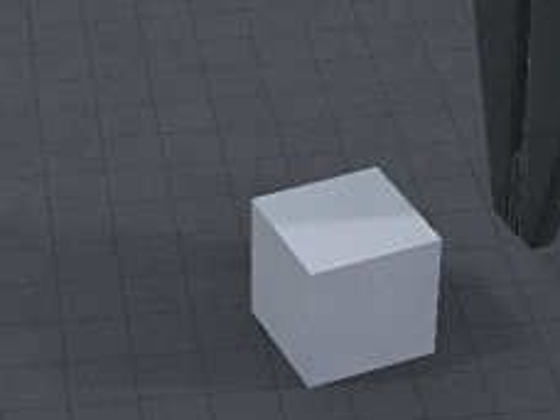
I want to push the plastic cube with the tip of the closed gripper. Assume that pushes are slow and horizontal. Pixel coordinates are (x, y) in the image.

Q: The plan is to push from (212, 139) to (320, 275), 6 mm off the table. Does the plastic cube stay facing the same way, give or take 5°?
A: Yes
